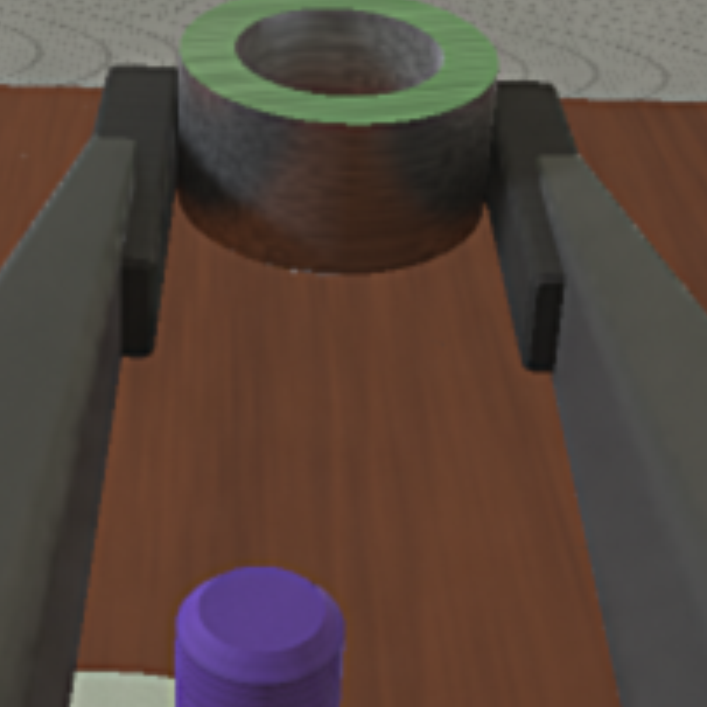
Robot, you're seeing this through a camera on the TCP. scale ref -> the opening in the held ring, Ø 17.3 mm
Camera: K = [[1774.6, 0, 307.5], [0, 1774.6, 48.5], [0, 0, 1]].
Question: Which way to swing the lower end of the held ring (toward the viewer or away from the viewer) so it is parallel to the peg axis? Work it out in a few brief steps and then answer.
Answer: If it were straight, the held ring would be seen about 63° from end-on
It's seen about 60° from end-on
Its back end leans 63 - 60 = 3° toward the viewer, so its lower end points away from the viewer
Answer: toward

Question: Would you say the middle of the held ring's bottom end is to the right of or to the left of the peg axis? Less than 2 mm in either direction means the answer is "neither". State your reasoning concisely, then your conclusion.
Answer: Lower end at (330, 194), peg at (261, 607)
Gap along the axis ≈ 44.1 mm
Pushed straight on, it lands at (306, 607)
Its miss has a component of 44.6 px to the right
Scale that way ≈ 10.49 px/mm
Offset = 44.6 / 10.49 = 4.3 mm
Answer: right
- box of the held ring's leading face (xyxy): [177, 123, 483, 276]
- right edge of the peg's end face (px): (325, 611)
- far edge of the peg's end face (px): (264, 566)
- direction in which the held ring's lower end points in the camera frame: [-0.05, 0.91, 0.42]
